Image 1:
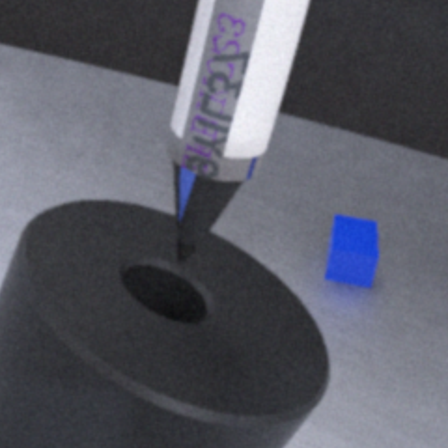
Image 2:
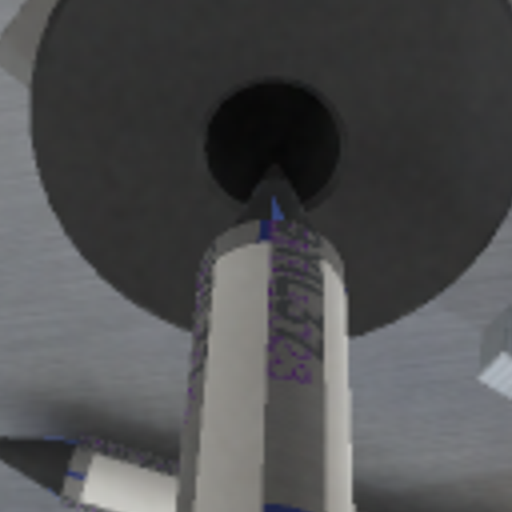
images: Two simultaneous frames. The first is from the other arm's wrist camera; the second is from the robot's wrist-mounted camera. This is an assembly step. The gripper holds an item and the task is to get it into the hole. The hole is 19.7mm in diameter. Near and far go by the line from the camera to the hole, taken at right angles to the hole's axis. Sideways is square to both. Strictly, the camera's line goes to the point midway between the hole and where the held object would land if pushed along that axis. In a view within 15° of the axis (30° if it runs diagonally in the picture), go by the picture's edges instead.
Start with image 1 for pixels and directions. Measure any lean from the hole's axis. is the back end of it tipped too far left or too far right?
left

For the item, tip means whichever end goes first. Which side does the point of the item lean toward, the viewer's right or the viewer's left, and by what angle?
The viewer's right, 9°

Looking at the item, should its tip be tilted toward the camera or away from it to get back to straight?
toward

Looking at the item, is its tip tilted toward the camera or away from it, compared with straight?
away

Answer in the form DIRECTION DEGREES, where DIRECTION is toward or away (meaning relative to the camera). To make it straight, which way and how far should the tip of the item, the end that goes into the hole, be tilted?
toward 9
